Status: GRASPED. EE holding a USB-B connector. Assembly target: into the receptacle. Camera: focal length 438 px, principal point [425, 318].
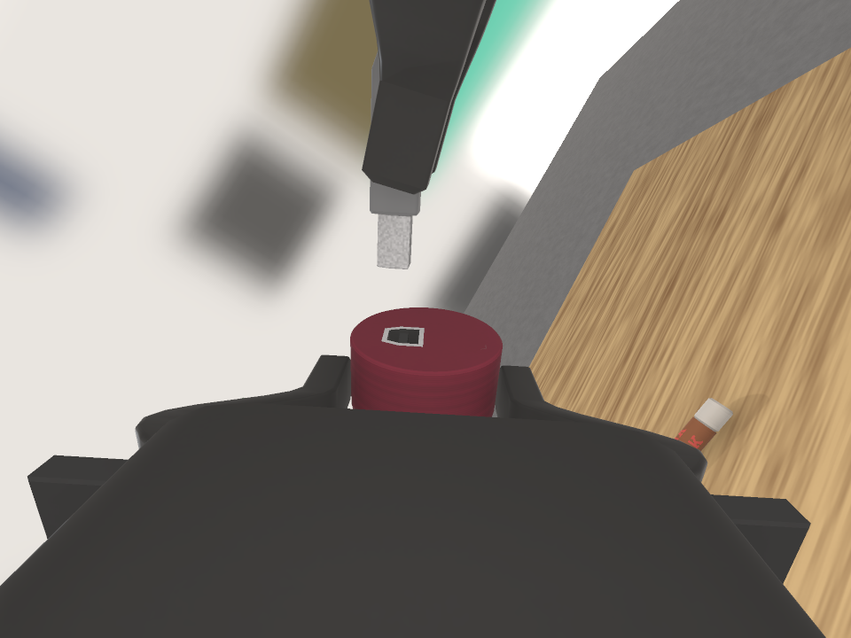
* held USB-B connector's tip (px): [394, 265]
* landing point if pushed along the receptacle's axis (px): [392, 332]
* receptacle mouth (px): [403, 335]
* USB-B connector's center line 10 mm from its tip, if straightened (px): [395, 223]
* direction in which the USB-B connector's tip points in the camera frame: [-0.05, 0.96, 0.29]

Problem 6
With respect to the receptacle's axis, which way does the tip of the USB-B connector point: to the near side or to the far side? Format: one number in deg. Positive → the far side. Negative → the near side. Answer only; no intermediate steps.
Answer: -6

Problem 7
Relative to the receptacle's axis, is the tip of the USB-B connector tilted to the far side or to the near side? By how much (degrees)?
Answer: 6 degrees to the near side

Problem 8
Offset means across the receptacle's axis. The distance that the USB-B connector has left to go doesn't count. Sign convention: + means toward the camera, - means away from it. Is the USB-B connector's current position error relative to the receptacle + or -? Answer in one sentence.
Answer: The error is -.

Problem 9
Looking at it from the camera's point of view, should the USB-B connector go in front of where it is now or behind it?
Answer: front
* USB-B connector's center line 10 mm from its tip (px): [395, 222]
